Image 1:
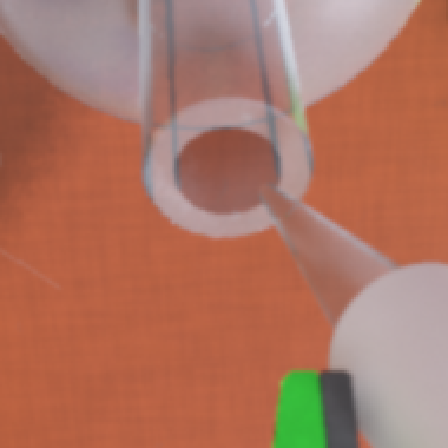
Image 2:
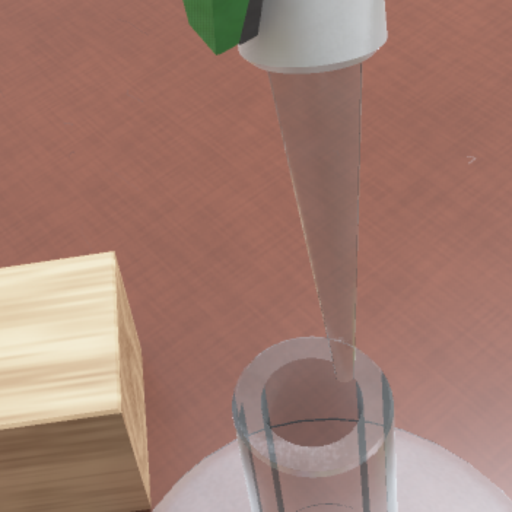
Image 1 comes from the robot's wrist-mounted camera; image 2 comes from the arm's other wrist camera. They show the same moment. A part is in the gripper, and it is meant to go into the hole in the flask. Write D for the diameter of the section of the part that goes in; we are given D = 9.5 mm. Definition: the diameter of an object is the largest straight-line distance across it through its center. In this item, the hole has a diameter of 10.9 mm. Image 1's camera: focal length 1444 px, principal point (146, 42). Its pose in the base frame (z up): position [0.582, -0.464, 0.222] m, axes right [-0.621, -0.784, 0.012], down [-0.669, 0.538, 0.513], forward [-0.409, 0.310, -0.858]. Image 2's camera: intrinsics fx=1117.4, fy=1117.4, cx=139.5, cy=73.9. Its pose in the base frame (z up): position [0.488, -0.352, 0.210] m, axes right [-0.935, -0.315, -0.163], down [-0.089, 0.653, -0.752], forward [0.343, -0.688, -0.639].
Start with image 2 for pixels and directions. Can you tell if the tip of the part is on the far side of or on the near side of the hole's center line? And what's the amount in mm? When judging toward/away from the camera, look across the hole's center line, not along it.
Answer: Far side, 1.4 mm
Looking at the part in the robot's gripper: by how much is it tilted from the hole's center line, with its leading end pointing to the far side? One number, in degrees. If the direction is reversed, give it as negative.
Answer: -21.4
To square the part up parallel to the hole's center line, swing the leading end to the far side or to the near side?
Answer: Far side
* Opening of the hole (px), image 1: (227, 171)
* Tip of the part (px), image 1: (267, 192)
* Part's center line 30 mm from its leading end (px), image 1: (379, 311)
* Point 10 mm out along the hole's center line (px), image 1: (234, 234)
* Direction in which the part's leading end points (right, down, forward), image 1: [-0.22, -0.22, 0.95]
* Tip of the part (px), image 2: (345, 377)
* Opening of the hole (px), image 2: (311, 401)
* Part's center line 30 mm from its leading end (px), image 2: (319, 117)
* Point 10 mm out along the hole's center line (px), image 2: (305, 345)
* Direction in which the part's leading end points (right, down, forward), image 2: [0.14, 0.94, 0.32]
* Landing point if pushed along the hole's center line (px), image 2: (346, 388)
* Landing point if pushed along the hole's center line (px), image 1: (266, 180)
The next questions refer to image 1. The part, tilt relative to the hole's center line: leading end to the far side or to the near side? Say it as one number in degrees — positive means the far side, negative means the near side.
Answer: 16.2
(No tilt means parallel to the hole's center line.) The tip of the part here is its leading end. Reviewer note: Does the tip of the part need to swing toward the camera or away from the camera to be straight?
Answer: The tip needs to swing 16.2° toward the camera.
